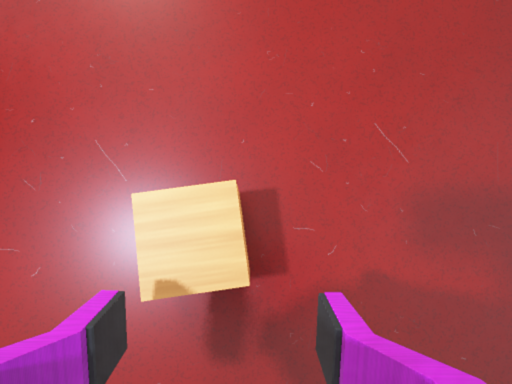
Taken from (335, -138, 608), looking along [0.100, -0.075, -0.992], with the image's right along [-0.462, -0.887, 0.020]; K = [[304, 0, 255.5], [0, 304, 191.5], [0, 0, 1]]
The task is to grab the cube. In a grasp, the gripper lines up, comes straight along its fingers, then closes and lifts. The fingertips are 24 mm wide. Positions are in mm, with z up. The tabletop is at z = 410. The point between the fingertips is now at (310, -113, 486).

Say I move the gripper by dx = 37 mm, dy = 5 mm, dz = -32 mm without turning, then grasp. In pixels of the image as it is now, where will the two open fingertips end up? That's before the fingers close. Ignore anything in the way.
(111, 237) and (257, 239)

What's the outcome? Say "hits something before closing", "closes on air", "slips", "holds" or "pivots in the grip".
holds

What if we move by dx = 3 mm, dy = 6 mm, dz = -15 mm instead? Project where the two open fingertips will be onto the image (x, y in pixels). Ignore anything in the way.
(124, 309) and (292, 310)

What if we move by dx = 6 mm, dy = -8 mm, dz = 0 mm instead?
(139, 293) and (327, 295)

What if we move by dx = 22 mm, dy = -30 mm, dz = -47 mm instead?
(193, 231) and (325, 232)

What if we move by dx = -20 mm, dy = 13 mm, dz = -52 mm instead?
(158, 338) and (292, 339)

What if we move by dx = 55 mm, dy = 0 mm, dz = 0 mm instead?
(68, 192) and (250, 195)

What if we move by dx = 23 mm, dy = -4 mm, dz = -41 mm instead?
(146, 252) and (284, 253)
